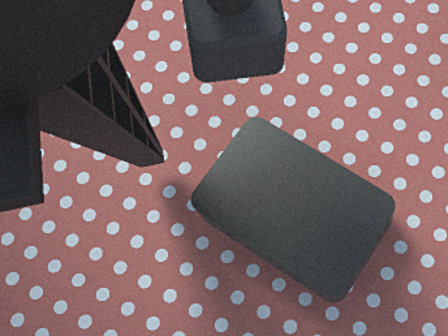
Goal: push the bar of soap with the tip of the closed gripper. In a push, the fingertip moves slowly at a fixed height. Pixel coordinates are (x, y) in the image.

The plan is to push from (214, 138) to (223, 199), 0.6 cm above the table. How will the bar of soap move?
It slides, and turns counterclockwise by about 20° (seen from above).
